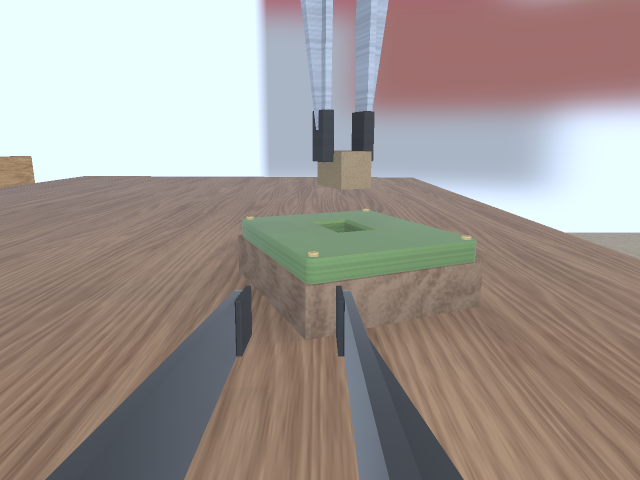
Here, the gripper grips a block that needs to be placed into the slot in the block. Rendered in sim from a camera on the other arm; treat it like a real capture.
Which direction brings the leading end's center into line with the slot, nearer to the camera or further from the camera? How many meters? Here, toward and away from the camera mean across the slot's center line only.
Can't tell exactly from this view: somewhere between 0.0090 m nearer and 0.0060 m further. A closer look or another angle would help.
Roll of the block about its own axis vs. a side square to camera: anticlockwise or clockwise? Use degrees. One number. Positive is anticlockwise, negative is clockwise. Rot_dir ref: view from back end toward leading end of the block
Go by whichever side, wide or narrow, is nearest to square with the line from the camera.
+28
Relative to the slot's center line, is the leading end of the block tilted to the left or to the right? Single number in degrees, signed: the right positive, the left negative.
0
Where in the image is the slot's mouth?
(342, 225)
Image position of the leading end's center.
(342, 186)
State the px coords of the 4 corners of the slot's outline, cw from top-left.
(315, 222), (344, 219), (371, 229), (339, 231)
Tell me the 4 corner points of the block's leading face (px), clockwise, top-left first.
(317, 184), (344, 183), (370, 188), (341, 189)
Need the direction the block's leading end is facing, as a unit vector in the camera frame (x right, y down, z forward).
[0.00, 0.98, 0.22]
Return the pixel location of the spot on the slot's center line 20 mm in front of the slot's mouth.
(342, 195)
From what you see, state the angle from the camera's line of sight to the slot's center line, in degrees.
79 degrees
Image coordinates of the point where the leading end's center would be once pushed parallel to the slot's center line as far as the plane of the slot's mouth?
(342, 225)
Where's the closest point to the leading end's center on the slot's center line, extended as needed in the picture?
(342, 186)
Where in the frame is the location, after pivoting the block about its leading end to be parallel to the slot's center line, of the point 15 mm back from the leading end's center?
(343, 163)
